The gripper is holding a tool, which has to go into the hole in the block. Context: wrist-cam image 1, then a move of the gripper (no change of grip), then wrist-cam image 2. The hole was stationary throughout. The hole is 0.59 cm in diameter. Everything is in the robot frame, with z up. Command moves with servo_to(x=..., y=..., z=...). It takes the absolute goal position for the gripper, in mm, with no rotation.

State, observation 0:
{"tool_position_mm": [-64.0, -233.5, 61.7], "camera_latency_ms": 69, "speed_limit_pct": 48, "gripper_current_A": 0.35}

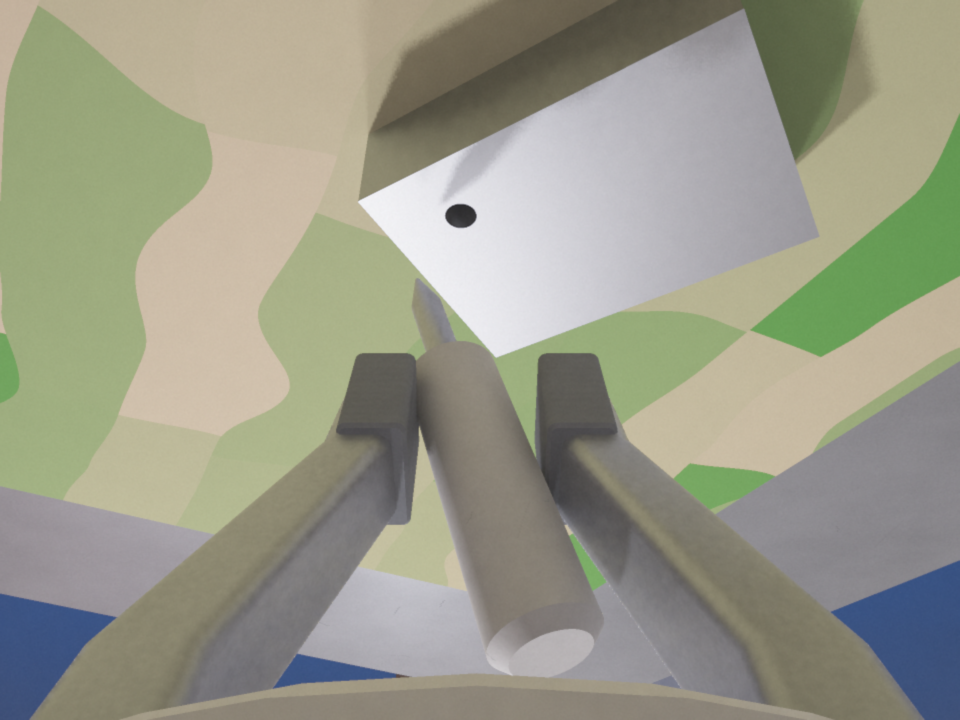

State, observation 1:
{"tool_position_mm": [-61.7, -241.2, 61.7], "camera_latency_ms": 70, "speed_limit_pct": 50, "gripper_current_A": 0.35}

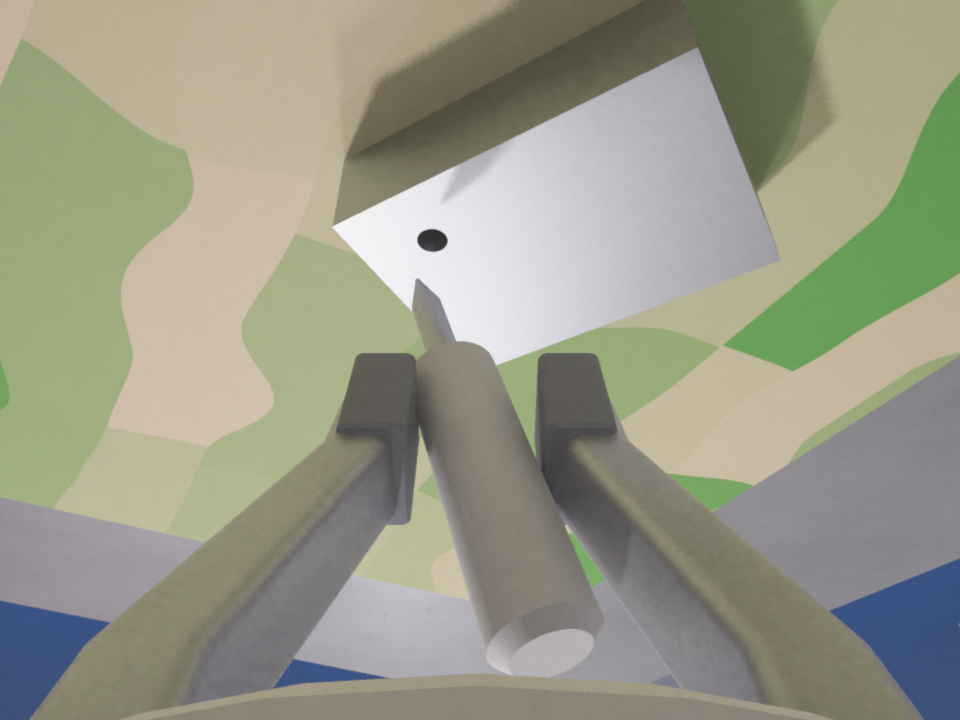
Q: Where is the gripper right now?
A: [-61.7, -241.2, 61.7]
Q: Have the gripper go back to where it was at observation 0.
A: servo_to(x=-64.0, y=-233.5, z=61.7)
